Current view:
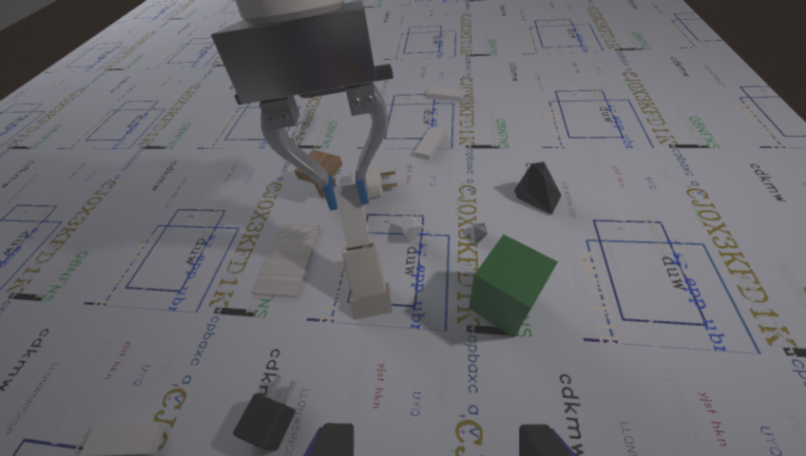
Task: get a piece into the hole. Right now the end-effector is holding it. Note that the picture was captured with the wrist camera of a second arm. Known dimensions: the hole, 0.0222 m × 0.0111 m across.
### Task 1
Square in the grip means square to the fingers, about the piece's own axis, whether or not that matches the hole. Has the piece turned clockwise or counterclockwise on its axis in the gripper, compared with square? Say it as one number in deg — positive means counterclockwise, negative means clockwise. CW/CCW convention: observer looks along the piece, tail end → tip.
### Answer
0
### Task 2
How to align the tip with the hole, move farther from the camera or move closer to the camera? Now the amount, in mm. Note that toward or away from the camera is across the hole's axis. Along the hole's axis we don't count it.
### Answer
Can't tell exactly from this view: somewhere between 8.0 mm closer and 4.0 mm farther. I'd look again from closer, or from another side.
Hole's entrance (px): (359, 246)
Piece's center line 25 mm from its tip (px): (352, 215)
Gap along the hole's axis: 1.9 mm
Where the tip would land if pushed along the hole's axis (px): (359, 246)
